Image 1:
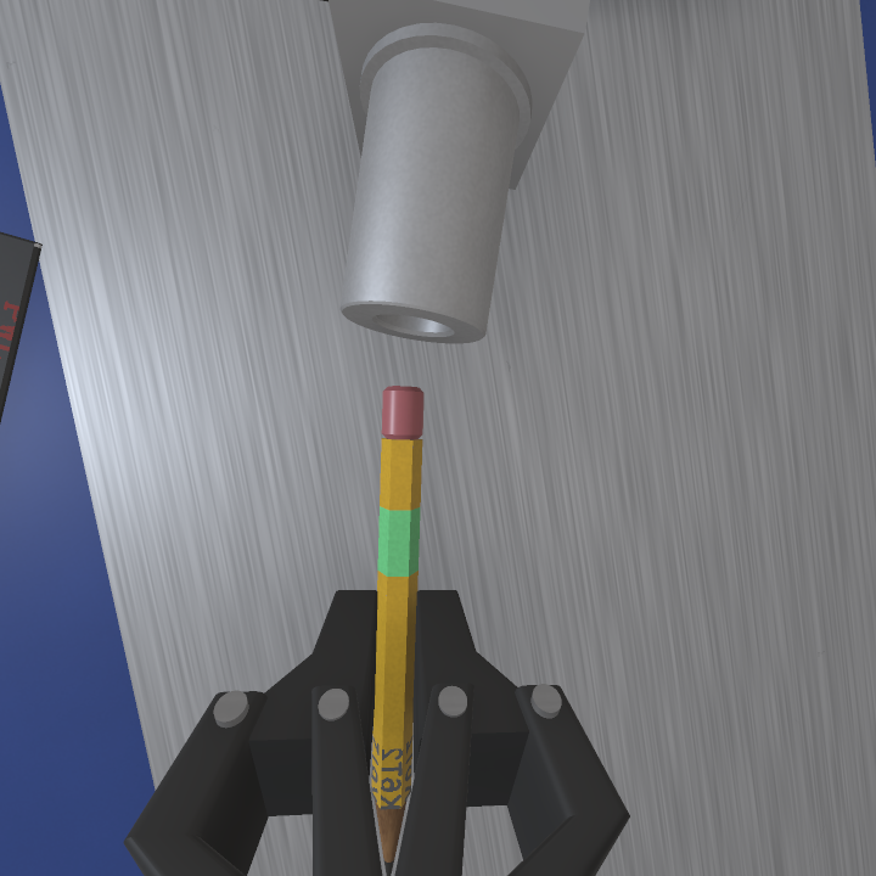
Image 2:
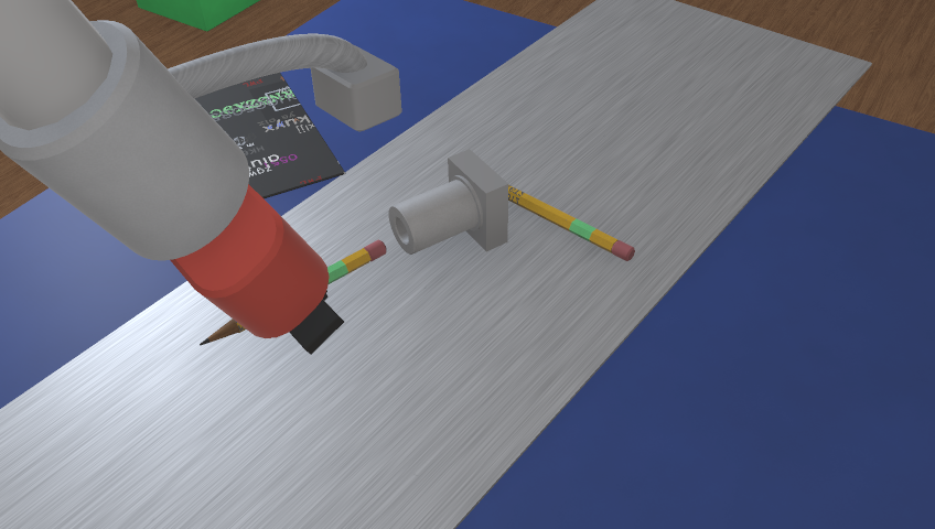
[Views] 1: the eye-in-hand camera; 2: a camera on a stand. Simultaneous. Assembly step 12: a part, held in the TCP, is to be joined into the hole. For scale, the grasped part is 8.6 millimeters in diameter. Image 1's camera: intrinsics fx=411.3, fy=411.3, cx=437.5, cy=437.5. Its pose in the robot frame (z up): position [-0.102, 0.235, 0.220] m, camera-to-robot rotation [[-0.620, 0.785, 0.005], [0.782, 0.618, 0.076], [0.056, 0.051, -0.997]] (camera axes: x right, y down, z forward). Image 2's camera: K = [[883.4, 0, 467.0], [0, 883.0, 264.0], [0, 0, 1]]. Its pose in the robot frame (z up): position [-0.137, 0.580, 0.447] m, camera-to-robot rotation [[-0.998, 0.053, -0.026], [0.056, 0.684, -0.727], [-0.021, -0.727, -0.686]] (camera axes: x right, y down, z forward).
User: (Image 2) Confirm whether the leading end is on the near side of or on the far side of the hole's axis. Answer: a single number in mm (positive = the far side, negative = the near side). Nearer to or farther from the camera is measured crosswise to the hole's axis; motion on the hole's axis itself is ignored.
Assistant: 4.2

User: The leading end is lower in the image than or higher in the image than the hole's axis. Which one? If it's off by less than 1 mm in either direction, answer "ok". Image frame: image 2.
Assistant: lower

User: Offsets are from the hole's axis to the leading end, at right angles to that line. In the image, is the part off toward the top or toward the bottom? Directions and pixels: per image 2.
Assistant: Bottom

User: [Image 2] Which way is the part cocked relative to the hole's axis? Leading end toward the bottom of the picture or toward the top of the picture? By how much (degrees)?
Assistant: up, 4.6°

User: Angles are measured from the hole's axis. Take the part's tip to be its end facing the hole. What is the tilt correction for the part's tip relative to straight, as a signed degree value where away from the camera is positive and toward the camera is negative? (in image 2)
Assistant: -4.9°

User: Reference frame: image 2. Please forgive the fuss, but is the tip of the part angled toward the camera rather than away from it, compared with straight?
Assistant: No

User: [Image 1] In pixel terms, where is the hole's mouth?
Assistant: (413, 326)

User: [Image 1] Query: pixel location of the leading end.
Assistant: (403, 387)

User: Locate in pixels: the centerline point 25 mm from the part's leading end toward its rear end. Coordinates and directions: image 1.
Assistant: (400, 506)

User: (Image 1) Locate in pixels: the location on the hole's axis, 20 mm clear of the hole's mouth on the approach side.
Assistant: (398, 429)

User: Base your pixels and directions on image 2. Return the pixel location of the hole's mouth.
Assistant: (401, 230)

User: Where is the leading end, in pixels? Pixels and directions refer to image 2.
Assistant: (383, 246)

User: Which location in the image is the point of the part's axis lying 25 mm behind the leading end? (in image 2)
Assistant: (343, 267)

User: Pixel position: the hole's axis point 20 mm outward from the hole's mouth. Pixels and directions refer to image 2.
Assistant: (367, 244)

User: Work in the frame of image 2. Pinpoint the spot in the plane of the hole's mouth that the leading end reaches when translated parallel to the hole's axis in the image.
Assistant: (401, 238)

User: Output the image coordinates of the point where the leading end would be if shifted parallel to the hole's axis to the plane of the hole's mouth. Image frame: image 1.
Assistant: (411, 332)

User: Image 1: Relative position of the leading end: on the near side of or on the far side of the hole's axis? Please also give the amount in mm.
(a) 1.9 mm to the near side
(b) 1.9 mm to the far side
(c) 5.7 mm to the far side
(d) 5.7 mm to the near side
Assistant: c

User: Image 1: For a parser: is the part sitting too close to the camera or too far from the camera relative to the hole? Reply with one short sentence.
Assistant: It is too far from the camera.

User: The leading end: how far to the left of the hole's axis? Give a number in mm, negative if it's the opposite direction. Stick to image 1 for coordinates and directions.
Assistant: 0.1
